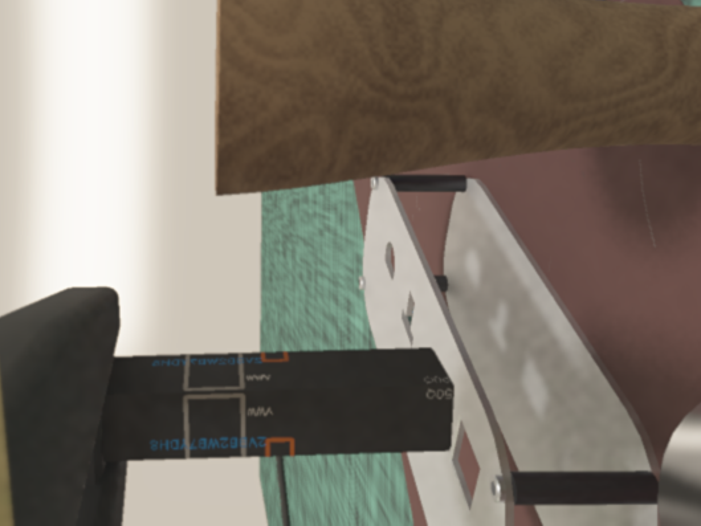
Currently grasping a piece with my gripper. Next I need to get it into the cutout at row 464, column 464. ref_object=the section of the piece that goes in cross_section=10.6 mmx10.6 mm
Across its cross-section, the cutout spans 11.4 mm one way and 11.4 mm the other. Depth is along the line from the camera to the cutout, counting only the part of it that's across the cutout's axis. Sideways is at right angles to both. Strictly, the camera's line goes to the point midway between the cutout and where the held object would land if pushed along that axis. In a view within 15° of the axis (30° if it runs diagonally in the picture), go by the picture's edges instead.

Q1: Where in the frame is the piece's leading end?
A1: (442, 397)
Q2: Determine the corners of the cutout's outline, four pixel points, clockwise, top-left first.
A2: (459, 417), (479, 468), (468, 512), (450, 460)
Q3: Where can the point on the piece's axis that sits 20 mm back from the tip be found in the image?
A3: (309, 401)
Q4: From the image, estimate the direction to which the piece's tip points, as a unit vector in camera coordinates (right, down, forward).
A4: [1.00, -0.02, 0.02]
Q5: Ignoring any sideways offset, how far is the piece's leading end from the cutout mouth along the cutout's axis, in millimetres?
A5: 12.4 mm
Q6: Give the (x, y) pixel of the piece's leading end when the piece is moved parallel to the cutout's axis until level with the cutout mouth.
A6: (524, 397)
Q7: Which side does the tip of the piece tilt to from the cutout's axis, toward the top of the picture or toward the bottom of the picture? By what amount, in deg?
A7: 1° up
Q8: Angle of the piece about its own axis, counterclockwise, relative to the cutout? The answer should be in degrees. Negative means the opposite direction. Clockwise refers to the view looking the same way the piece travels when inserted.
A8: +13
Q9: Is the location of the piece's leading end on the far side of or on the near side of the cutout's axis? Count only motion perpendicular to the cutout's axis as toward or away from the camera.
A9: near side
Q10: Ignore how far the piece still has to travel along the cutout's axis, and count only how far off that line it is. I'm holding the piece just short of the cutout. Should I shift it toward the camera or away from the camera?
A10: I should shift it away from the camera.
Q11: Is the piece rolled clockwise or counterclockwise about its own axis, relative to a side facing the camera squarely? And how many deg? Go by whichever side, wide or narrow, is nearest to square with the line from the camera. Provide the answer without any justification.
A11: 33° clockwise
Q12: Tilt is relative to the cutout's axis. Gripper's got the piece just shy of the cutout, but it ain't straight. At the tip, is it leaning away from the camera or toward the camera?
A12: Toward
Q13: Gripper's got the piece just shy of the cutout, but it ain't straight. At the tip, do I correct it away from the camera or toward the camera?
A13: Away
